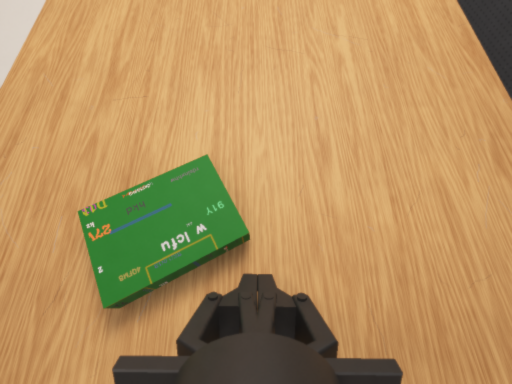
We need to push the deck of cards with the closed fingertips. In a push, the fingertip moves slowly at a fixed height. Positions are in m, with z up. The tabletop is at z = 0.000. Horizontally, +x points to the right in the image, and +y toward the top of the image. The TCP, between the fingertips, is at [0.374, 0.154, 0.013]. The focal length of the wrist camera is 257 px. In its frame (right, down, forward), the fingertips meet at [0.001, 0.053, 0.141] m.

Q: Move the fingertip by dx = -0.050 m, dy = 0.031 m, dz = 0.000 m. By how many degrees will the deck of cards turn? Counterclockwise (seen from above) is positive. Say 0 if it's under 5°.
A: 0

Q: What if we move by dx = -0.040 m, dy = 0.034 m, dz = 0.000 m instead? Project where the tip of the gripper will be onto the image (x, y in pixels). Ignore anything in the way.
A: [191, 228]
